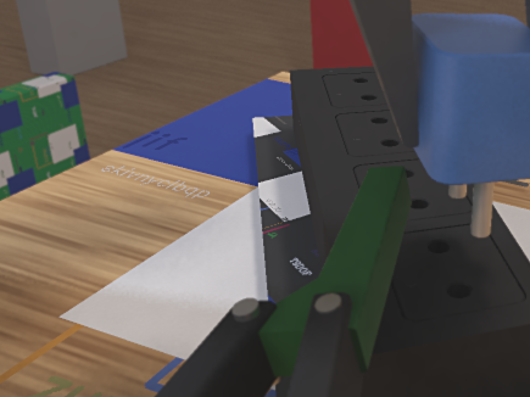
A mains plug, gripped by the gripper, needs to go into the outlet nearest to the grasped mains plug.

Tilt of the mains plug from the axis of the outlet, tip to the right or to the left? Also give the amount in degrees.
left, 1°

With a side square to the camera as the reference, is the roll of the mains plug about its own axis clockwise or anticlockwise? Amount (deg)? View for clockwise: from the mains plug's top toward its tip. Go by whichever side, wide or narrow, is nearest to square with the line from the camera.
anticlockwise, 18°

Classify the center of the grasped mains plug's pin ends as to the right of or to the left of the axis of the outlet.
right

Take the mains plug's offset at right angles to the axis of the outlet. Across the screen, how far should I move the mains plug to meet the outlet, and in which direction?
4 mm to the left

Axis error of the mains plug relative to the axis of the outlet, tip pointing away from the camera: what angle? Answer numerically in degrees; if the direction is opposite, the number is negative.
-2

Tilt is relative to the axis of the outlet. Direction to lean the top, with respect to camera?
Toward the camera.
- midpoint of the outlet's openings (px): [448, 267]
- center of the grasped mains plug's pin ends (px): [468, 214]
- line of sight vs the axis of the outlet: 55°
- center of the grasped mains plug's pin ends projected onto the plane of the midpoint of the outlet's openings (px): [465, 267]
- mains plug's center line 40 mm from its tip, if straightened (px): [475, 52]
